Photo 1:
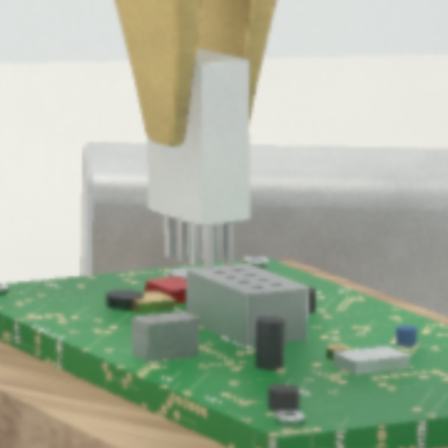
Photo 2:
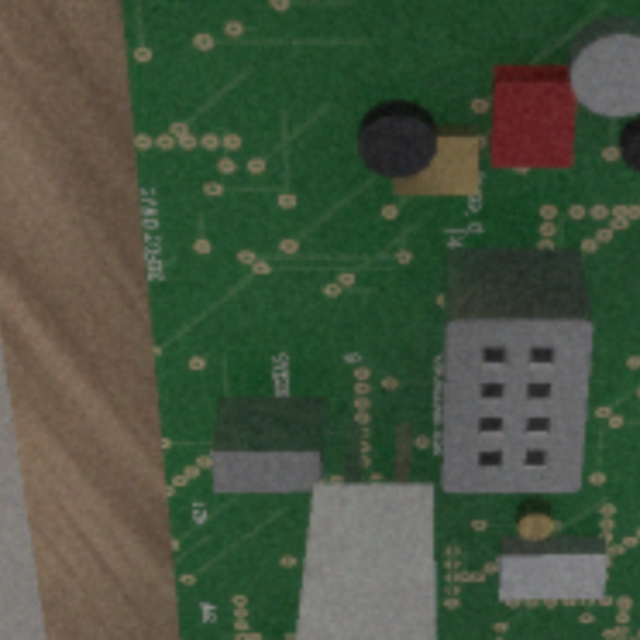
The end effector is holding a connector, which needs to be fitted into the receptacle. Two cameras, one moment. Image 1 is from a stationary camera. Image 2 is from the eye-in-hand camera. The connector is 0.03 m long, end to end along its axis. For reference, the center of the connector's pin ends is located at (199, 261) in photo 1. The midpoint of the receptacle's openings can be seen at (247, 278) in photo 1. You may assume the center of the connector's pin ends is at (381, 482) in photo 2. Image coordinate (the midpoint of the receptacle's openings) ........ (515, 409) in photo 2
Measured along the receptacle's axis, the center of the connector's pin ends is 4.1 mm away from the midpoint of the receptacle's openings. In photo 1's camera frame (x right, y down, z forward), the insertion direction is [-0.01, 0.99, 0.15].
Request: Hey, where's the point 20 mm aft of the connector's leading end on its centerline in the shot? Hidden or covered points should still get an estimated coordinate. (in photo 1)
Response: (197, 125)

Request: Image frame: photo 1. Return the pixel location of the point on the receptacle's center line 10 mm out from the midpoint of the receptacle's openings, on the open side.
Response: (249, 211)

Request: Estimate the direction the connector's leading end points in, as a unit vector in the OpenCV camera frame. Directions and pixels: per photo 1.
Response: [0.03, 0.99, 0.13]

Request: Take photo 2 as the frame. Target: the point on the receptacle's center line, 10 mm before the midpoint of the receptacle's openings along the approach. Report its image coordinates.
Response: (524, 524)

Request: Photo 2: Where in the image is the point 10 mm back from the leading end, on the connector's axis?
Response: (373, 603)

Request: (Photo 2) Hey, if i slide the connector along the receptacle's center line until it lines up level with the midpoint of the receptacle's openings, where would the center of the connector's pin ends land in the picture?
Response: (382, 437)

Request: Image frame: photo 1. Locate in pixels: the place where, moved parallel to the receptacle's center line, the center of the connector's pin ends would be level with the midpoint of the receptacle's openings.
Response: (198, 288)

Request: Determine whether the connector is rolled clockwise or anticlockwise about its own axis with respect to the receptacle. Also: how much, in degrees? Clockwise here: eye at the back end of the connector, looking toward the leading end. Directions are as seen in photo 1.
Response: anticlockwise, 1°

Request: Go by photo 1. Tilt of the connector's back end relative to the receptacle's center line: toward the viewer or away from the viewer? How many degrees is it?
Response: away, 1°

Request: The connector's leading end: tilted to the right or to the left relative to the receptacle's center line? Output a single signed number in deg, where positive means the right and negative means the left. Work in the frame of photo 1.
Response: +2

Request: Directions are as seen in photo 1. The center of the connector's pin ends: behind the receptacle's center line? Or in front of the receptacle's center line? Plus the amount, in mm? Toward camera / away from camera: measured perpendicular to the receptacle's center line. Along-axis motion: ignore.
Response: in front, 7.7 mm

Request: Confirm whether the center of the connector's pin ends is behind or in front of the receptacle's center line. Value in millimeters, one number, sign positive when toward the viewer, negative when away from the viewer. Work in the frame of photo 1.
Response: +7.7
